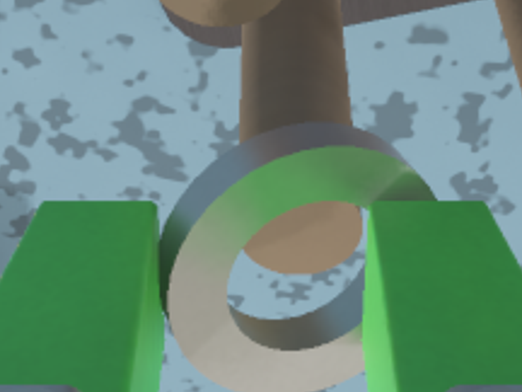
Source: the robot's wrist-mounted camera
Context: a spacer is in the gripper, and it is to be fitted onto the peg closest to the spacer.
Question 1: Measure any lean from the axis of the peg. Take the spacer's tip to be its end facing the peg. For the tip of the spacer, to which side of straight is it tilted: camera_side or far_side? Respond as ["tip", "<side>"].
["tip", "far_side"]

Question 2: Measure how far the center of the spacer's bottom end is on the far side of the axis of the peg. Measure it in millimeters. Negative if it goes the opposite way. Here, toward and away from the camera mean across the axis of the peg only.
-7.6

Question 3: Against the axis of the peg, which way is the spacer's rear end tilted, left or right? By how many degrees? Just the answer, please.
19 deg right

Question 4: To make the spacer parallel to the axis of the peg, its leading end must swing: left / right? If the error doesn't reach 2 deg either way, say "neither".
right

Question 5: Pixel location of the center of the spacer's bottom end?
[293, 248]

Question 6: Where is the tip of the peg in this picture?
[299, 230]

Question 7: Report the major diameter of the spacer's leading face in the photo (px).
285

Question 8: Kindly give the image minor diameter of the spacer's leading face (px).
222

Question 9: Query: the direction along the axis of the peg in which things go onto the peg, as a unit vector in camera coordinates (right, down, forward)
[0.00, -0.62, 0.79]

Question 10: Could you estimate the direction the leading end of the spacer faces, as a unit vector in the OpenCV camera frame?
[-0.32, -0.45, 0.84]

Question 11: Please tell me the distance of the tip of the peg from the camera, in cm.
10.8 cm

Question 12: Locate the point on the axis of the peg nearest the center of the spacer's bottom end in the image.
[302, 311]

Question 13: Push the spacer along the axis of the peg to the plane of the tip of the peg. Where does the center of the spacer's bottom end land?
[290, 168]
